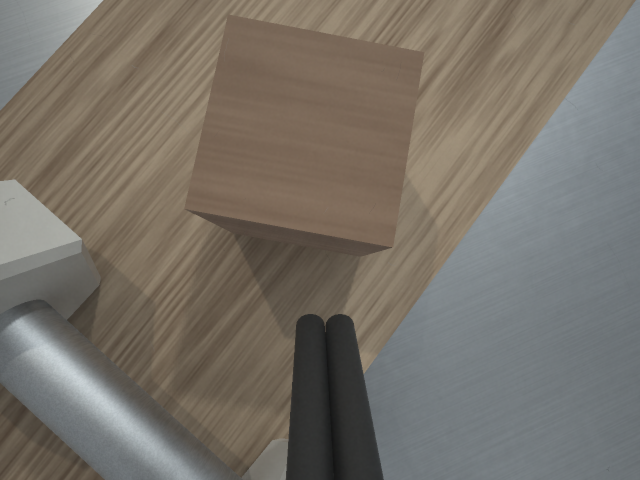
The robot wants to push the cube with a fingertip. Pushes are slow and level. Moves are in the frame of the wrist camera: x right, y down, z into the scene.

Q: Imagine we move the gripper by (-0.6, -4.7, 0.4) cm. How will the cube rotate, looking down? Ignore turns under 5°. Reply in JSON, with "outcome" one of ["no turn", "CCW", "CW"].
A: {"outcome": "no turn"}
